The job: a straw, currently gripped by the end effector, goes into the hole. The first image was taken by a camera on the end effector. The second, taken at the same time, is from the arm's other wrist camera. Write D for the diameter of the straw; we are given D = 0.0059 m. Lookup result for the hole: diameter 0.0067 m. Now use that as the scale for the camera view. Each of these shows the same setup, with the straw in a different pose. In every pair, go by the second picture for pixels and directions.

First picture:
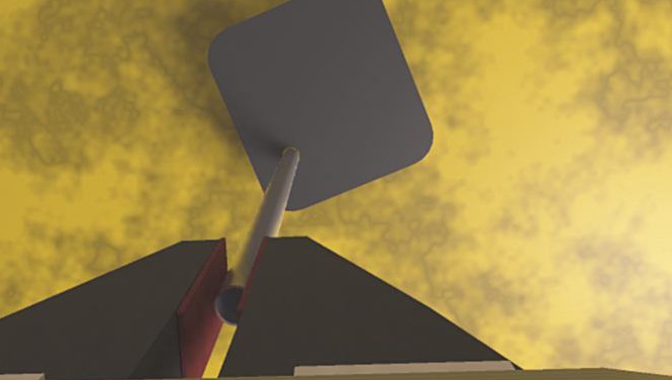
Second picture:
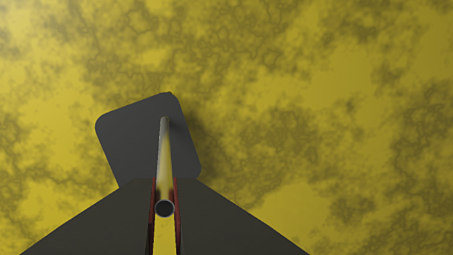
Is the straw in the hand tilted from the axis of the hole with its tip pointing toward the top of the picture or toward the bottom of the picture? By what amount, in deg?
0 deg
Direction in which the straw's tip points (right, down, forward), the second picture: [0.00, -0.29, 0.96]

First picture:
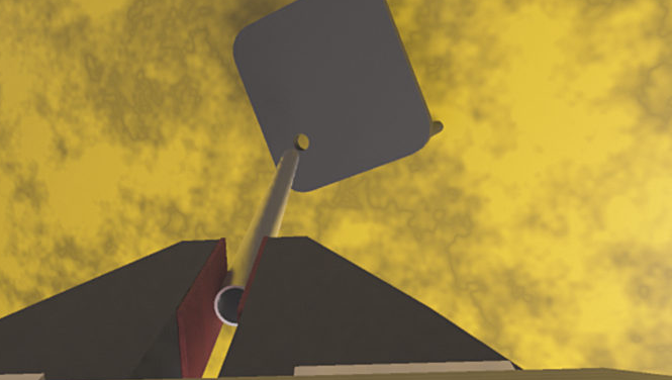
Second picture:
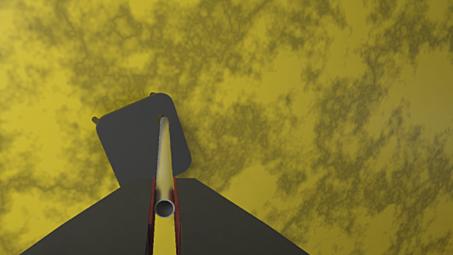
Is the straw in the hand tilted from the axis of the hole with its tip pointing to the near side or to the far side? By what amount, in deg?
Far side, 19 deg
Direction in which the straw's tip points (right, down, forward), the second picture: [0.00, -0.29, 0.96]

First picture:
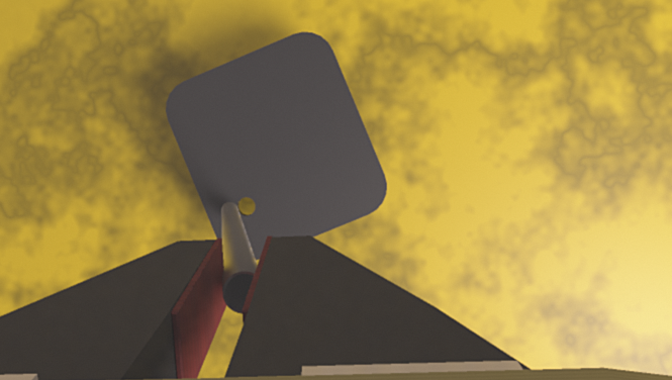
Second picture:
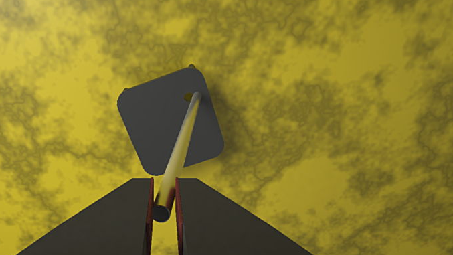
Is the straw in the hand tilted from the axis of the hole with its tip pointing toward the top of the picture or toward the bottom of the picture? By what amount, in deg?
0 deg
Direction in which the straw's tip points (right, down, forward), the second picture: [0.16, -0.40, 0.90]

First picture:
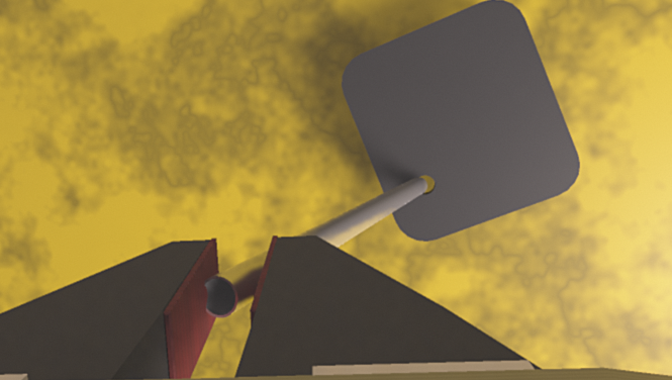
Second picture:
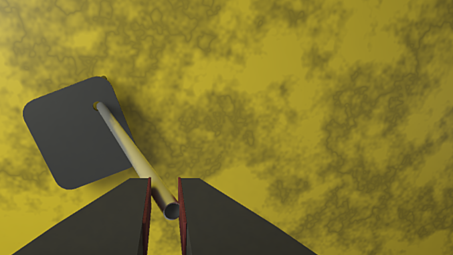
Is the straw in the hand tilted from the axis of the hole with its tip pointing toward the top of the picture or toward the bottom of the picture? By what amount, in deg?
Up, 3 deg
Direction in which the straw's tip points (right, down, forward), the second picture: [-0.30, -0.35, 0.89]
